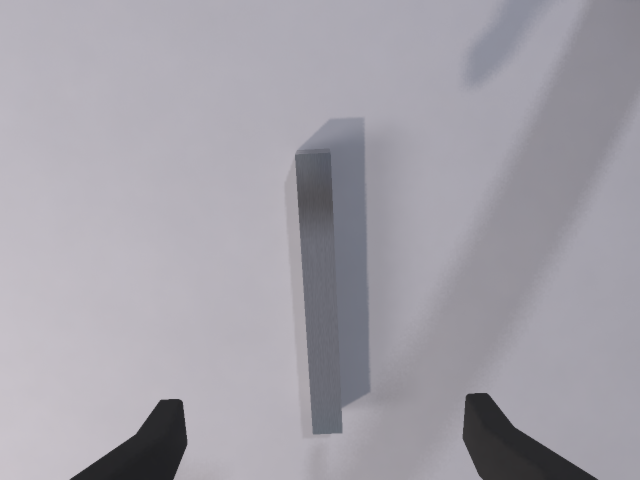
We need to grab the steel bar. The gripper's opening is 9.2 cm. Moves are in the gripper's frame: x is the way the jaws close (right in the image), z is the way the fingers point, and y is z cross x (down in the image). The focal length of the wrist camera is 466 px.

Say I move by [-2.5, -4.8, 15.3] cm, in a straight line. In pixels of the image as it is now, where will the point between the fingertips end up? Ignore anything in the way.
[279, 193]

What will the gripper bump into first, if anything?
Nothing

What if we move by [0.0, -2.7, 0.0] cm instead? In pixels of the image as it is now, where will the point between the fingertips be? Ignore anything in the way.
[323, 347]

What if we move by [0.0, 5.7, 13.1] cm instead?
[323, 363]
